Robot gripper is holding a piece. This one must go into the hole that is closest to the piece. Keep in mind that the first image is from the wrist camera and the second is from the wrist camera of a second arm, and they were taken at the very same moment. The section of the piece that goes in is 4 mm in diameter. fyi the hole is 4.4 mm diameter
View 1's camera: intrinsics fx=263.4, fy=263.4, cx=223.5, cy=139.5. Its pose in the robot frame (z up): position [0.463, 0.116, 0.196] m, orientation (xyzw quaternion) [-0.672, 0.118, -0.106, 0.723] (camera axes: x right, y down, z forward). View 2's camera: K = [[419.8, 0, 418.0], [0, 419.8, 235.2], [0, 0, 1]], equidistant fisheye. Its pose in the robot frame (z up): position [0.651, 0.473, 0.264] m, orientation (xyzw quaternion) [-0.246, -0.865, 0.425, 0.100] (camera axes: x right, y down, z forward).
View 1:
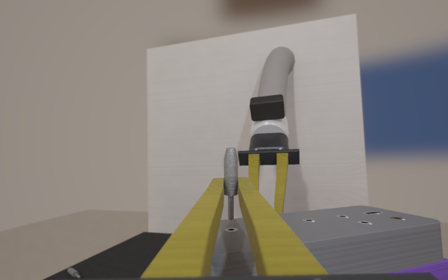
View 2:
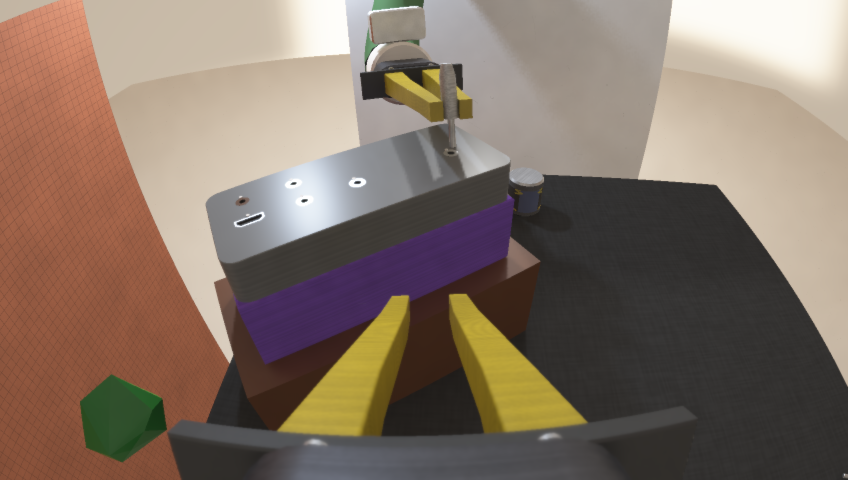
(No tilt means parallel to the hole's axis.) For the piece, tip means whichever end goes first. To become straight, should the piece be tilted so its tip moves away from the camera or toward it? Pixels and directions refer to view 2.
It should be tilted so its tip moves away from the camera.

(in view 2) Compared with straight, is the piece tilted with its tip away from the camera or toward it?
It's tilted with its tip toward the camera.

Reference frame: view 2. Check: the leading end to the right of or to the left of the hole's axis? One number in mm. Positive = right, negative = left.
1

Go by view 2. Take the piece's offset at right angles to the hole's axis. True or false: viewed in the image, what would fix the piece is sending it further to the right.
False

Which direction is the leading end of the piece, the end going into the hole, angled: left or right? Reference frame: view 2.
right

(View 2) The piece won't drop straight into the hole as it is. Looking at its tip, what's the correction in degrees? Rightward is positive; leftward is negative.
-4°

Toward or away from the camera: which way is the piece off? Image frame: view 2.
Toward the camera

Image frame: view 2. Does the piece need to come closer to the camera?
No.
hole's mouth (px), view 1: (231, 229)
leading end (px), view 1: (230, 219)
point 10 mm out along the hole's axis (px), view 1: (230, 214)
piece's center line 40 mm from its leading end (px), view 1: (230, 162)
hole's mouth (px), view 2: (451, 152)
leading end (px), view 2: (453, 147)
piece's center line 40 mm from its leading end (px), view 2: (447, 79)
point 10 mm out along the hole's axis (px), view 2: (451, 137)
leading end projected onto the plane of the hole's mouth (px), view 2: (453, 156)
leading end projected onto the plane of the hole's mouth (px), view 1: (231, 227)

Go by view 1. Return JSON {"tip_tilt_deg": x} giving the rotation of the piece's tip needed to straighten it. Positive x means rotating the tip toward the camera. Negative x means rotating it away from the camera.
{"tip_tilt_deg": 11}
